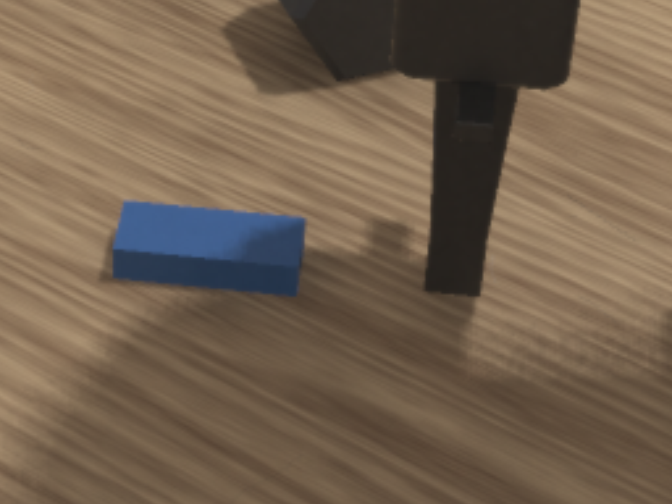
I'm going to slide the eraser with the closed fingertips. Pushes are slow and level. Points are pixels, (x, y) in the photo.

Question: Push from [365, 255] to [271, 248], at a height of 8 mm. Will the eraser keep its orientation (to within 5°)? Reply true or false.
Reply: true
